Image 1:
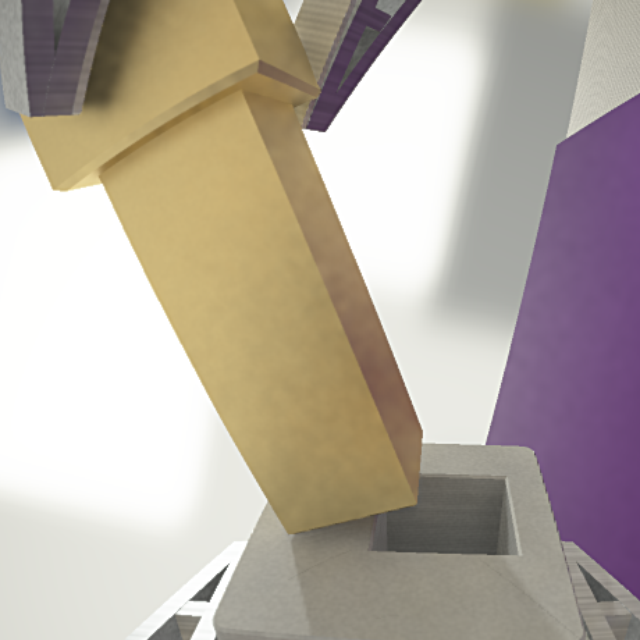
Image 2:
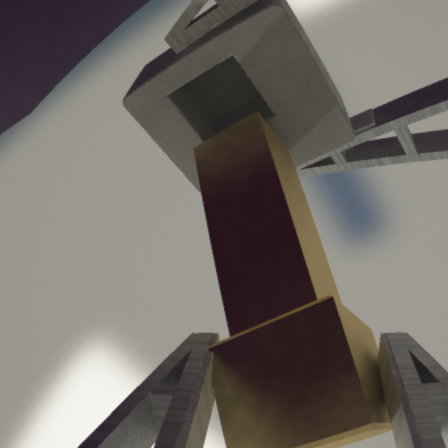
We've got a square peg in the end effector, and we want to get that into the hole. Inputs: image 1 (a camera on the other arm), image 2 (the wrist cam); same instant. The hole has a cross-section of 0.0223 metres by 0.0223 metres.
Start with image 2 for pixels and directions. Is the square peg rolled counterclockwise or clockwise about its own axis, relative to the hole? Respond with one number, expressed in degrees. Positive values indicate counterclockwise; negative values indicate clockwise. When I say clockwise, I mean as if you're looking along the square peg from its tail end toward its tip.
-1

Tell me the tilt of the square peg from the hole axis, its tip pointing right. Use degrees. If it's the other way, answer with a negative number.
-14

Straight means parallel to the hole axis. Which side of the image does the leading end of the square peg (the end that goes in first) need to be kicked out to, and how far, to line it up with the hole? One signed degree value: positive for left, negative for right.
-14°

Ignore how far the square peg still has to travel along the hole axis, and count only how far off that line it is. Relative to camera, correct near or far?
Near

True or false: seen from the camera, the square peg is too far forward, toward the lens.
False

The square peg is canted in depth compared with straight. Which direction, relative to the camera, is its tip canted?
Toward the camera

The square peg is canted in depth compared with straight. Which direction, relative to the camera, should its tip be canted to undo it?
Away from the camera

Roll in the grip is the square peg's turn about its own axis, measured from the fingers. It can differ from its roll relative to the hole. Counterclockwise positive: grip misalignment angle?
+24°
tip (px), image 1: [360, 482]
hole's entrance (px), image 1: [445, 509]
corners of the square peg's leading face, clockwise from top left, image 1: [319, 465], [420, 437], [414, 505], [294, 534]
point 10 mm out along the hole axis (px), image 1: [447, 456]
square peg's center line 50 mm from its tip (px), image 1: [227, 193]
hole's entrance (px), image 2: [221, 104]
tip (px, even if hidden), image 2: [242, 148]
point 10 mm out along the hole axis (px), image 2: [218, 119]
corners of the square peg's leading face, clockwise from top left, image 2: [196, 146], [256, 112], [286, 150], [231, 179]
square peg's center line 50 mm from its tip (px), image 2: [283, 297]
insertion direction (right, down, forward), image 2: [-0.06, -0.78, 0.62]
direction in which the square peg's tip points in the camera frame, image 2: [-0.25, -0.89, 0.37]
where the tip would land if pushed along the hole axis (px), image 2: [243, 141]
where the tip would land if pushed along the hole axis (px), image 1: [362, 502]
